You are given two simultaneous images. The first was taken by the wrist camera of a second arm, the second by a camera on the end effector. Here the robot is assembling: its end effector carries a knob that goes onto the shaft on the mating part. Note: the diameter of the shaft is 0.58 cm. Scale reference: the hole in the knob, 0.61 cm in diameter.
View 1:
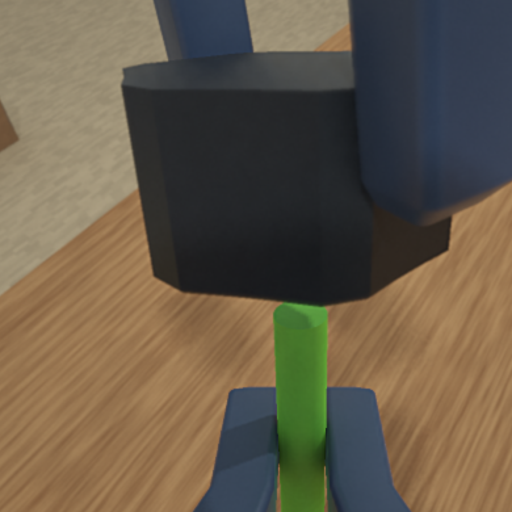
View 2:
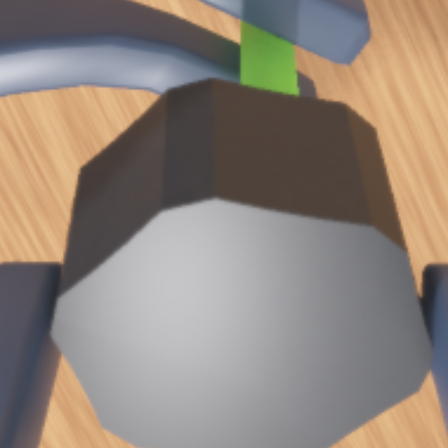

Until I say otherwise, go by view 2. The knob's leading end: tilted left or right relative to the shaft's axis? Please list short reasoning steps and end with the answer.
Leading end at (238, 211)
10 mm back along its center line: (243, 302)
If it were straight, that would be at (238, 302)
The difference has a component of 5.0 px right
At about 13.7 px/mm, that's 5.0 / 13.7 = 0.4 mm
Its rear end leans asin(0.4 / 10) = 2° that way, so its leading end points left
Final answer: Left
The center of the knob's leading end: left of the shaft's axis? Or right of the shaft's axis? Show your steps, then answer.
Leading end at (238, 211), shaft at (272, 151)
Gap along the axis ≈ 10.9 mm
Pushed straight on, it lands at (238, 131)
Its miss has a component of 32.8 px left
Scale that way ≈ 10.9 px/mm
Offset = 32.8 / 10.9 = 3.0 mm
Final answer: Left
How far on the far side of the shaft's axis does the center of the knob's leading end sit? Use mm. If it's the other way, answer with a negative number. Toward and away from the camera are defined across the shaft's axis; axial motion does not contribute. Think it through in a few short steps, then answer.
View 2: leading end at (238, 211), shaft at (272, 151)
View 1: leading end at (294, 234), shaft at (300, 313)
Let g be the gap along the axis, d the offset away from view 2's camera, and s the offset to the right in view 2
s ≈ -3.0 mm
In view 2 it looks 4.8 mm out along the axis: 0.61 g + 0.79 d + 0.02 s = 4.8
In view 1 it looks -0.5 mm across the axis (right is positive): 0.86 d - 0.52 s = -0.5
Solving: g = 11.1 mm, d = -2.4 mm
Final answer: -2.4
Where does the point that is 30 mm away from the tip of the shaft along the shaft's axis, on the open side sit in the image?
(284, 429)
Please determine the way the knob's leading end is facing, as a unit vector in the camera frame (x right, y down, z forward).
[-0.01, -0.52, 0.85]
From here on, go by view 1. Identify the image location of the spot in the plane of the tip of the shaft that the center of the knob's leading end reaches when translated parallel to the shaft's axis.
(296, 334)
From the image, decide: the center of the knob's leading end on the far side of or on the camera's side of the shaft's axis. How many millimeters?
3.8 mm to the camera's side
